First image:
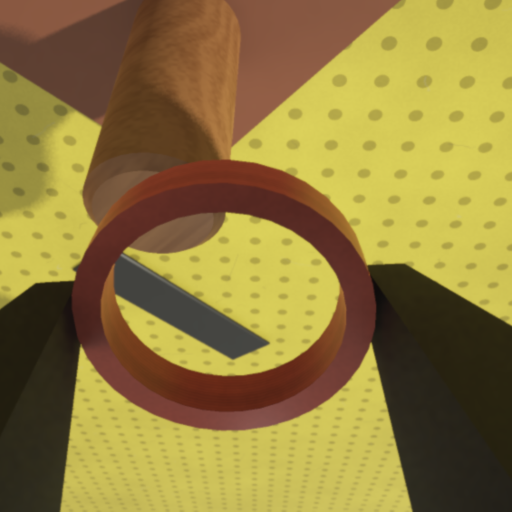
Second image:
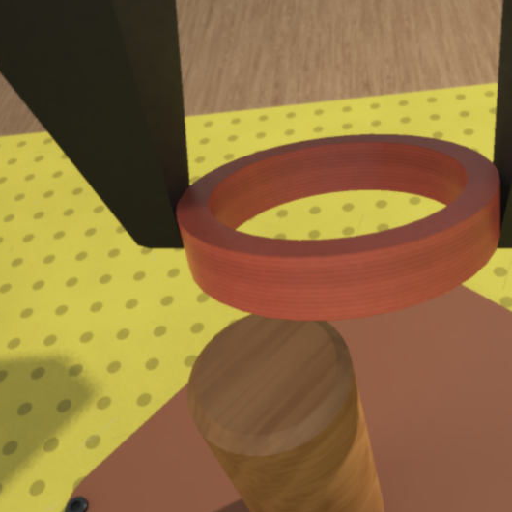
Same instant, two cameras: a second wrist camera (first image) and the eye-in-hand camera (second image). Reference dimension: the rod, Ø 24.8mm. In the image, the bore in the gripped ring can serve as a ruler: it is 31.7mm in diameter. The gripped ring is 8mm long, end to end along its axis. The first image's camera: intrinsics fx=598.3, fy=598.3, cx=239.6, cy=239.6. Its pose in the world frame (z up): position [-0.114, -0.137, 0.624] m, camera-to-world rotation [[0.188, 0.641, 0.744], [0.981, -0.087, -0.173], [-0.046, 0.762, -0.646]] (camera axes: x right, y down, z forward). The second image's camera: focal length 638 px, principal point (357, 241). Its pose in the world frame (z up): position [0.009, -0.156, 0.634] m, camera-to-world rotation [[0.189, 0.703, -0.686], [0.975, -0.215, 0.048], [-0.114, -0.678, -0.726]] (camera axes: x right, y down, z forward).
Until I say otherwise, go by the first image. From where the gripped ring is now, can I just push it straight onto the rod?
No. Tilt the gripped ring's rear end 2.3° right and 20.5° away from the camera, pivoting on its leading end. Move the gripped ring 12.6 mm left and 8.5 mm away from the camera. Then slide it straight on.
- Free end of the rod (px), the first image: (153, 215)
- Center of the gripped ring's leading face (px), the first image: (226, 289)
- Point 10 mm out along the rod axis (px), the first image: (144, 261)
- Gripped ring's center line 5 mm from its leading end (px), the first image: (224, 310)
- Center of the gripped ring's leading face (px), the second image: (343, 237)
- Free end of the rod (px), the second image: (266, 368)
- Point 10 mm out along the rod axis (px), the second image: (250, 328)
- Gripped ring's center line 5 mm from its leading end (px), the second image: (339, 201)
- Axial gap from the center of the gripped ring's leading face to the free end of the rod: 19.5 mm
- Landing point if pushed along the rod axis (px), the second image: (360, 325)
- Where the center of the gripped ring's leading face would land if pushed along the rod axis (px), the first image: (233, 191)
